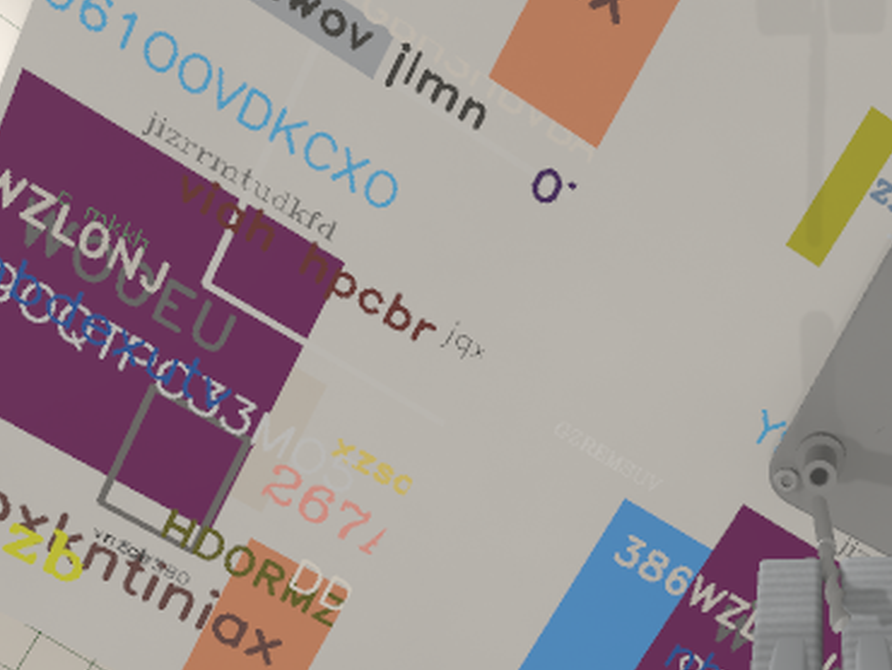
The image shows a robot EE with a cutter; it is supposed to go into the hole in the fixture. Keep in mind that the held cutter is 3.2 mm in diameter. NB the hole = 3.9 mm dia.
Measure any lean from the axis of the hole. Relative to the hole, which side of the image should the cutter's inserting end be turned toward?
Right
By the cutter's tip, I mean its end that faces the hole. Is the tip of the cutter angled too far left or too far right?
Too far left
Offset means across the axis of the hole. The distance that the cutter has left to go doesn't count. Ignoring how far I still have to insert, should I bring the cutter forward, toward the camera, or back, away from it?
I should bring it forward.
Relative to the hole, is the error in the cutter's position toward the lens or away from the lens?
Away from the lens
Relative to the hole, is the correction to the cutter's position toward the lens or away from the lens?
Toward the lens
